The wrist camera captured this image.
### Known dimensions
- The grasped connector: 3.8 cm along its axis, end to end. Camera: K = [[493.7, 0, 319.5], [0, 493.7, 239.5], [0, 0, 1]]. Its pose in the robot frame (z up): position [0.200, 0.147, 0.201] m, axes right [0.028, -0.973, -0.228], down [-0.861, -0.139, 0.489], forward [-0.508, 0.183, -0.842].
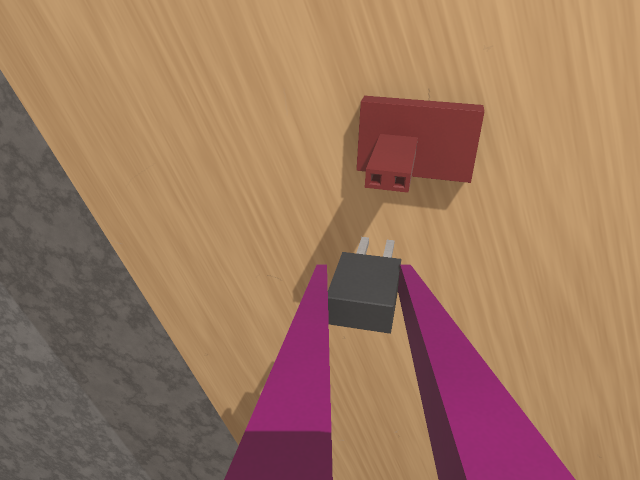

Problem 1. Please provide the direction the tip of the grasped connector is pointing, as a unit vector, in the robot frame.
[0.00, 0.00, -1.00]

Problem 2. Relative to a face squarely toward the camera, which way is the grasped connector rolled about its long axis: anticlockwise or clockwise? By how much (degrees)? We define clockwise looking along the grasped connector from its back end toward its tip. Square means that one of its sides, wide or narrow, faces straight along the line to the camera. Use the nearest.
9° anticlockwise

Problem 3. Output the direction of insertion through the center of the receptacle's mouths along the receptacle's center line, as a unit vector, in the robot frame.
[0.00, 0.00, -1.00]

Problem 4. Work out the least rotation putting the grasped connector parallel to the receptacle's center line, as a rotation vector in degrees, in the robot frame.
[0, 0, 0]

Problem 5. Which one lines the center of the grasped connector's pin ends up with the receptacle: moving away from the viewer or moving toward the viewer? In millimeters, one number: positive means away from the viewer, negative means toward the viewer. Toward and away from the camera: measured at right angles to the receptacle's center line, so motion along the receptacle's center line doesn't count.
-13.4

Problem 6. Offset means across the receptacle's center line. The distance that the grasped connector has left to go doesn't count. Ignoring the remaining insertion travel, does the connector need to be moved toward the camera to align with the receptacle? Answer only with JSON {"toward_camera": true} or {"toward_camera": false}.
{"toward_camera": true}

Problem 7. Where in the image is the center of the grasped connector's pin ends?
(377, 241)

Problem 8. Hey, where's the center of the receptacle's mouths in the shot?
(387, 180)

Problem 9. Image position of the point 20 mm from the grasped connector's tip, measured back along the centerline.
(368, 276)

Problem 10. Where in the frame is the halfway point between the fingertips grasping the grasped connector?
(362, 275)

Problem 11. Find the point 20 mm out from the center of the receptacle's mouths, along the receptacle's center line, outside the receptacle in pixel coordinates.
(379, 206)

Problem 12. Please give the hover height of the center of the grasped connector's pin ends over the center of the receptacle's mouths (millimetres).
17.5

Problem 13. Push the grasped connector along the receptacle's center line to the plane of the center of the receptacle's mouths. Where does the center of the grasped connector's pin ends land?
(384, 216)

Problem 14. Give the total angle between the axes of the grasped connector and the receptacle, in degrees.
0
